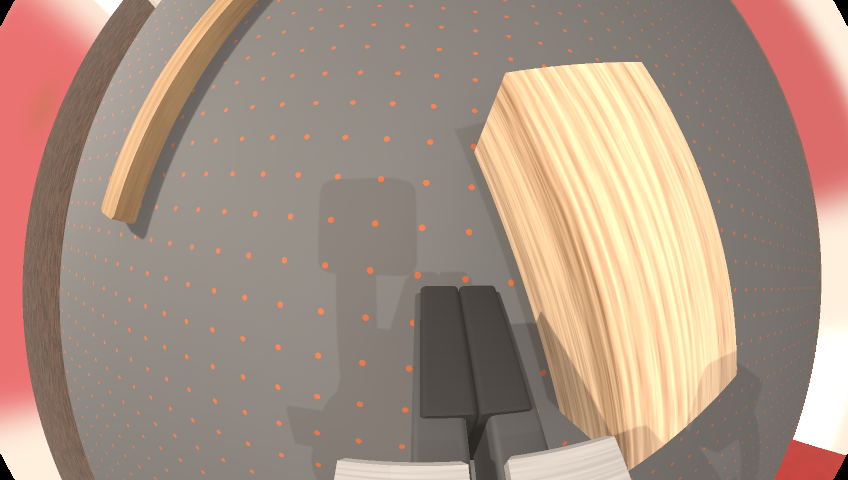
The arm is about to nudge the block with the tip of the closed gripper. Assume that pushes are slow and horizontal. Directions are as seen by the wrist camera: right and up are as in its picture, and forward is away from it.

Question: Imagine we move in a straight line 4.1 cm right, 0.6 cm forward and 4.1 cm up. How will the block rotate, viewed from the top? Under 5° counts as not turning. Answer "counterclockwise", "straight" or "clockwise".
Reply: clockwise
